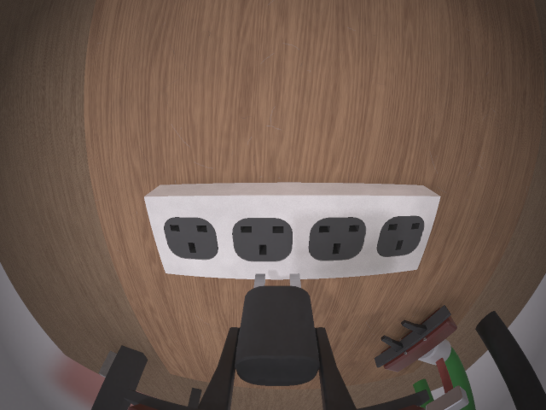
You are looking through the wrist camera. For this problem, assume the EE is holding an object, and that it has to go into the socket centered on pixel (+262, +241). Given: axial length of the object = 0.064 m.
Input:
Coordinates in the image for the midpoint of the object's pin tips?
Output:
(277, 285)

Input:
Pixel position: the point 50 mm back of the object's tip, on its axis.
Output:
(277, 350)

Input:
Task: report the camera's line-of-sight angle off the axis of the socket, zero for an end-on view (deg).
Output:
33 degrees

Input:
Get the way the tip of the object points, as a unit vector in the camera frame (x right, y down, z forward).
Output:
[0.02, -0.40, 0.92]

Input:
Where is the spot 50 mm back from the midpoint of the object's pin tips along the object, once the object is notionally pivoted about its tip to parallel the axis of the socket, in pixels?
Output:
(277, 350)

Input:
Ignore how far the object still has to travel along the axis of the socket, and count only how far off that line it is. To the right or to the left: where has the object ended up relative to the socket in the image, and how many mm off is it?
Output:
To the right, 11.8 mm

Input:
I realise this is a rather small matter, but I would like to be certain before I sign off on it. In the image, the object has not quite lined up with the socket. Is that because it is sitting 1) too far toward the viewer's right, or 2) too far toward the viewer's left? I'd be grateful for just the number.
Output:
1

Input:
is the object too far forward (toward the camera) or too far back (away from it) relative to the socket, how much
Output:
too far back, 20.4 mm

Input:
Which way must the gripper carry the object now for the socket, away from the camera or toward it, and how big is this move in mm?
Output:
Toward the camera, 20.4 mm.
